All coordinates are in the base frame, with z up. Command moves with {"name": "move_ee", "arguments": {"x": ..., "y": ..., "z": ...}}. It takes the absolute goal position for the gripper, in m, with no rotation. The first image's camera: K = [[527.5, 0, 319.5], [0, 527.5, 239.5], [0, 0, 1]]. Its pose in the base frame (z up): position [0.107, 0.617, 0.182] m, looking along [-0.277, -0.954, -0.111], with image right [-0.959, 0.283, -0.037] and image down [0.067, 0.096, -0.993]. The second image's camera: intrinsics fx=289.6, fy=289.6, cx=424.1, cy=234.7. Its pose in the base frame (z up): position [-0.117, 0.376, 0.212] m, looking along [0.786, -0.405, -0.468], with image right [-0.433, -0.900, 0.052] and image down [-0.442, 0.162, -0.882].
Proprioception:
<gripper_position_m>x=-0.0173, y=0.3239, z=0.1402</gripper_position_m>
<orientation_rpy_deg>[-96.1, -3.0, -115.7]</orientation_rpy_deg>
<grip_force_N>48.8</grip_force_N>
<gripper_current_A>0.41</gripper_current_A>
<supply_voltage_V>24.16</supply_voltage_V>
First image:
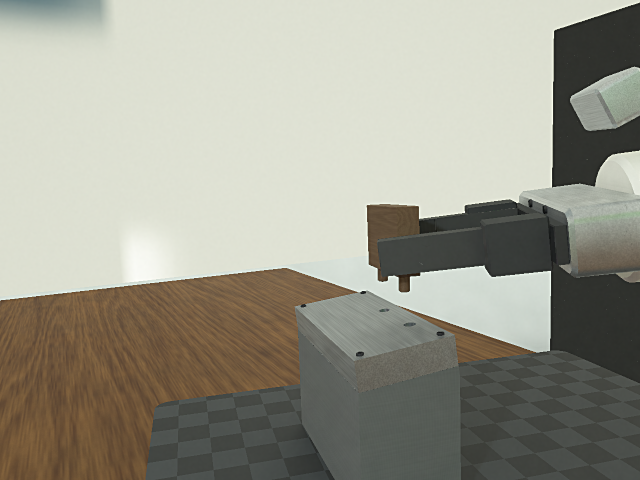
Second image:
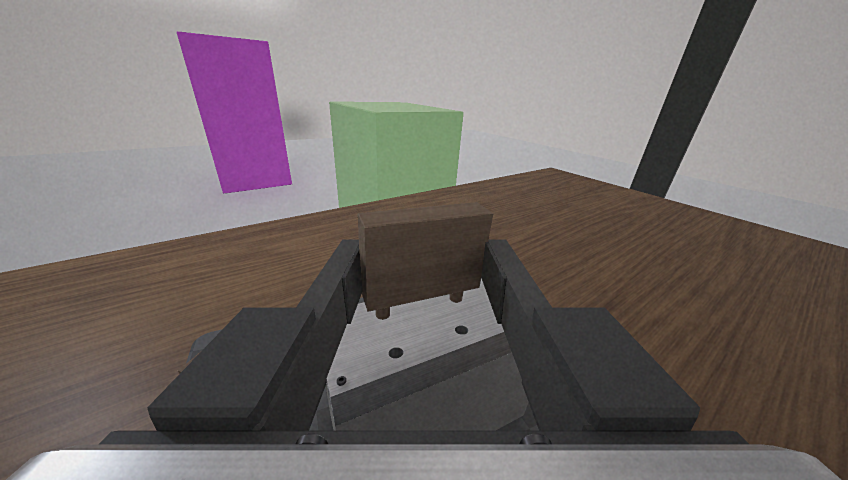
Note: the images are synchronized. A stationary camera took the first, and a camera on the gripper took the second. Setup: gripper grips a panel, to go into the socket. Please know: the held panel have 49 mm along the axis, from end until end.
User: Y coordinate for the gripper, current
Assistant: 0.3239 m
